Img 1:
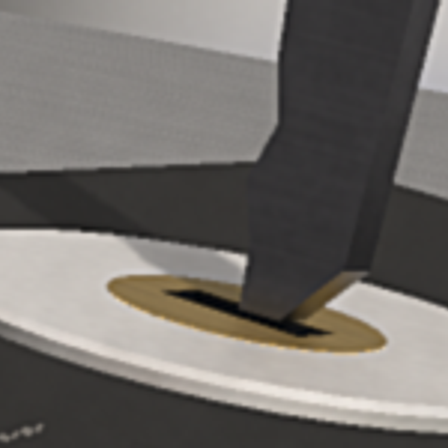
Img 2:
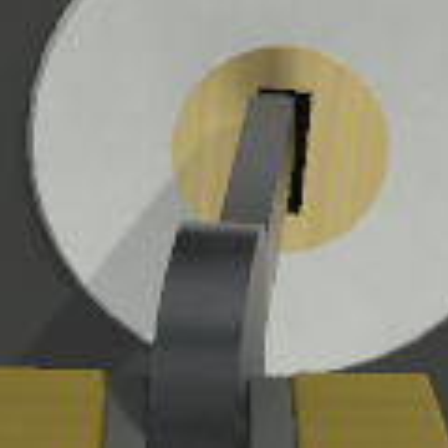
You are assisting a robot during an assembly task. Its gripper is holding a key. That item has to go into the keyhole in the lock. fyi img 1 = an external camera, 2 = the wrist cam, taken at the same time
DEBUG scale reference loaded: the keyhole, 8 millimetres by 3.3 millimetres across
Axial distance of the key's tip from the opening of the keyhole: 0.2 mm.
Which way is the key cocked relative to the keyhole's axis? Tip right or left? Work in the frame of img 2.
Right
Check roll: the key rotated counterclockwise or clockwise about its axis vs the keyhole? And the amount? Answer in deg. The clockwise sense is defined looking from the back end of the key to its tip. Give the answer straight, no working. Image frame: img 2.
3.2° counterclockwise
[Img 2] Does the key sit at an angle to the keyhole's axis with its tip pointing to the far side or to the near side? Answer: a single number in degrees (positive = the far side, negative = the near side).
-0.8
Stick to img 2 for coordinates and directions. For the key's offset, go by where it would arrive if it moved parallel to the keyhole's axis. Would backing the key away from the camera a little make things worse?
No
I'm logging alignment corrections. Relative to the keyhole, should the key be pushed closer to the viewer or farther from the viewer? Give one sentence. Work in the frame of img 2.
It should be pushed farther from the viewer.
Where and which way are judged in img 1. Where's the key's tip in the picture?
[272, 314]
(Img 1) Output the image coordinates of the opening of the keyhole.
[246, 313]
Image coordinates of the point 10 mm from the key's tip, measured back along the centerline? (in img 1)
[325, 105]
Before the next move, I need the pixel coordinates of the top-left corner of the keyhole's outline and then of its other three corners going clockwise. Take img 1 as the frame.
[157, 292], [196, 289], [336, 335], [298, 338]
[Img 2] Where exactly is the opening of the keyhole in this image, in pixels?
[279, 152]
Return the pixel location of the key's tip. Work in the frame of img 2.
[273, 136]
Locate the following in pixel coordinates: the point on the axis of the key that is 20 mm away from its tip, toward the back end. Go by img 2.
[244, 274]
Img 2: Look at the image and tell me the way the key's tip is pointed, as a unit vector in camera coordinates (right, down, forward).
[0.14, -0.53, 0.84]
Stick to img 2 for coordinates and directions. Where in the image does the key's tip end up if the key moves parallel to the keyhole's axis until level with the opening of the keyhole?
[273, 134]
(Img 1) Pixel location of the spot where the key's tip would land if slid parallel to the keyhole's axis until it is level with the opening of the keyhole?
[271, 319]
